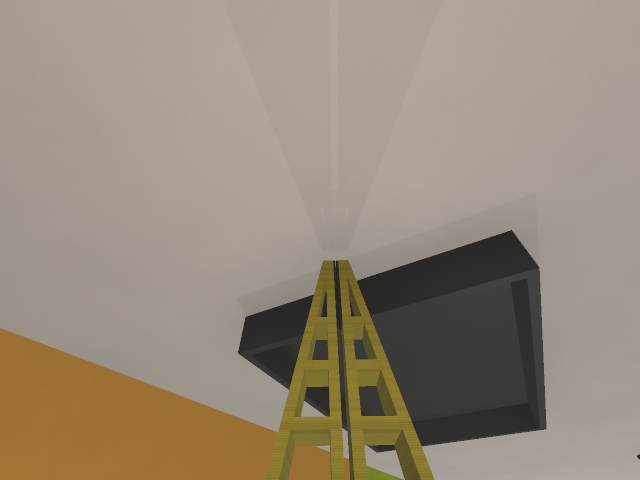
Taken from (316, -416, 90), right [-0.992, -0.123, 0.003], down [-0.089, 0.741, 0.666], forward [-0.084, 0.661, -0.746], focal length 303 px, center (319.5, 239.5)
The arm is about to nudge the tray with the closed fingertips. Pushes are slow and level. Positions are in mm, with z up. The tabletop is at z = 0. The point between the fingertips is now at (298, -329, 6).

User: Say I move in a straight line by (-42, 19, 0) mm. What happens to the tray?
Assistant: It slides, and turns clockwise by about 10° (seen from above).

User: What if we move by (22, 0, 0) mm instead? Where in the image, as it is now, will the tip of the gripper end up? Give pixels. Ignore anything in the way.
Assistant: (280, 260)

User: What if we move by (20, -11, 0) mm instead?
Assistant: (287, 239)
